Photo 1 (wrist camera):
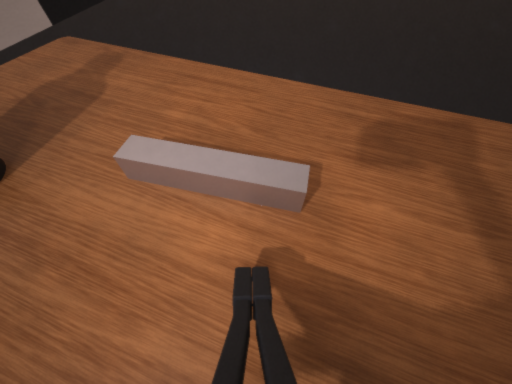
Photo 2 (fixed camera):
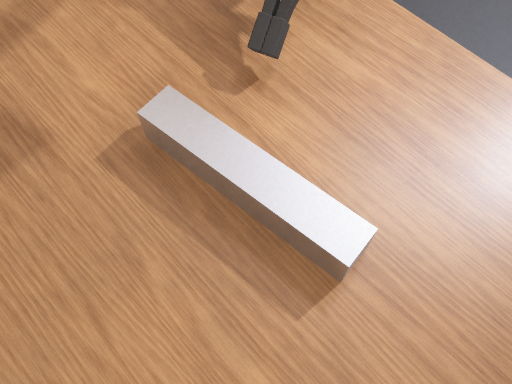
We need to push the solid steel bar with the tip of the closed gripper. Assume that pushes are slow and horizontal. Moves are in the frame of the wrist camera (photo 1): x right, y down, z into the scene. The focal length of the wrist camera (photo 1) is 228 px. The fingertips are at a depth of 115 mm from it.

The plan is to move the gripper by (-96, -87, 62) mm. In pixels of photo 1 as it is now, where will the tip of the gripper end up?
(129, 135)

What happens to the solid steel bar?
It slides, and turns clockwise by about 20° (seen from above).

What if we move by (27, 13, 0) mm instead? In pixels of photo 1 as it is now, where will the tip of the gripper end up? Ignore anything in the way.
(306, 303)

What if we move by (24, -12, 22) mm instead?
(293, 244)

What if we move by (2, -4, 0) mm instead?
(255, 270)

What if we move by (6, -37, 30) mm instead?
(261, 201)
